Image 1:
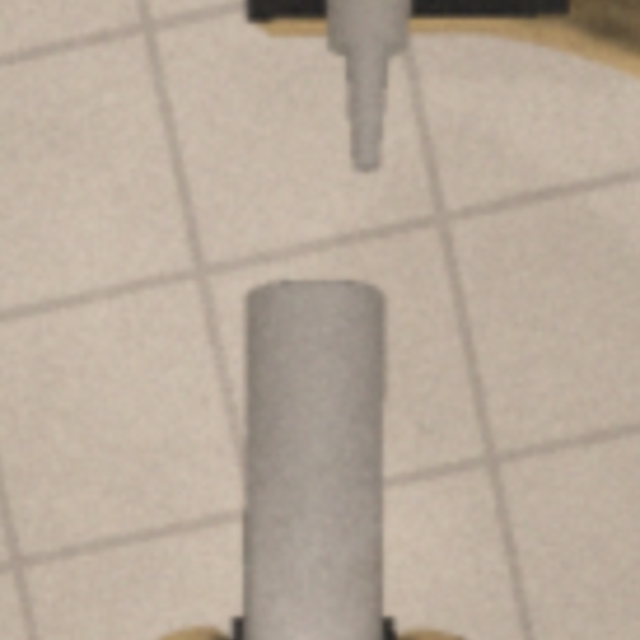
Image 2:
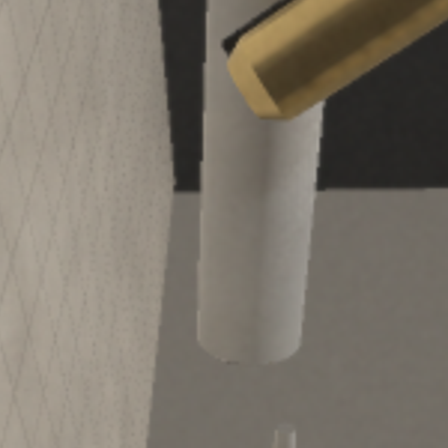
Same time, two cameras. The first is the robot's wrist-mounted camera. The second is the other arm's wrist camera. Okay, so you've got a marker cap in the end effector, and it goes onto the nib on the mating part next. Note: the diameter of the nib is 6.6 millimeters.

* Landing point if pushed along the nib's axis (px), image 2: [248, 410]
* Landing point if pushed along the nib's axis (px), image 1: [316, 179]
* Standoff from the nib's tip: 8 mm
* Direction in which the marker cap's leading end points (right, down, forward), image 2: [-0.05, 0.82, 0.58]

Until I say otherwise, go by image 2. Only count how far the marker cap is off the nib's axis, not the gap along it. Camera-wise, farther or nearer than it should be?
Farther
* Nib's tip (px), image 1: [365, 168]
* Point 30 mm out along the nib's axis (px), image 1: [360, 582]
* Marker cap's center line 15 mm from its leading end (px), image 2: [257, 199]
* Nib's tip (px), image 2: [285, 428]

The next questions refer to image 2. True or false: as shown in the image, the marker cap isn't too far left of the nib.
False

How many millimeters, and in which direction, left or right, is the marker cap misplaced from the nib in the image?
4 mm, left
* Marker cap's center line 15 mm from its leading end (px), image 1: [313, 492]
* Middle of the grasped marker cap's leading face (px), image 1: [315, 292]
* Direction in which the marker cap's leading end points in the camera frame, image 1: [0.01, -1.00, 0.01]

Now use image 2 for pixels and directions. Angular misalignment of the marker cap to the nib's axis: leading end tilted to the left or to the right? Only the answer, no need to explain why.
Left
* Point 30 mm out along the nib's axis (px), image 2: [293, 140]
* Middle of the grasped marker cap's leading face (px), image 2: [248, 340]

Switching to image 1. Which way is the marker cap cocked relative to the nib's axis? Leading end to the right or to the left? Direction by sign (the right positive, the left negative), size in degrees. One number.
-0.3
